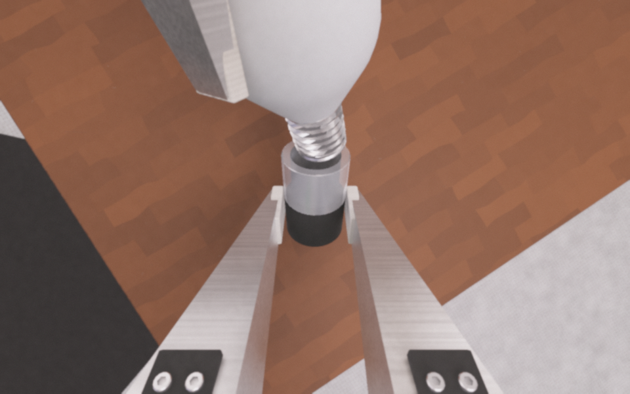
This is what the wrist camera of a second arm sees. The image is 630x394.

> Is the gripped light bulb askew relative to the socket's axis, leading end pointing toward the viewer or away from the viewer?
Away
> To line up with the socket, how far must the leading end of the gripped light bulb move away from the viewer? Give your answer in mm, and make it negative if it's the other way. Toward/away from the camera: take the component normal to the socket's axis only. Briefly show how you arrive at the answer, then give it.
Leading end at (321, 143), socket at (315, 153)
Gap along the axis ≈ 5.5 mm
Pushed straight in, it lands at (321, 152)
Its miss has a component of 1.4 px away from the viewer
Scale that way ≈ 1.12 px/mm
Offset = 1.4 / 1.12 = 1.2 mm
=> -1.2
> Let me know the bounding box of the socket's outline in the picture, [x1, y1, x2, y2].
[290, 139, 341, 169]
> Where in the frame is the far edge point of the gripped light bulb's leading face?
(320, 127)
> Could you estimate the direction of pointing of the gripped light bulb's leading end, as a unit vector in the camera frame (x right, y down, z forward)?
[0.19, 0.54, 0.82]
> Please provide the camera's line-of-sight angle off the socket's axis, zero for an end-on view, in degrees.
55
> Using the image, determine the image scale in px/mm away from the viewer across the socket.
1.1
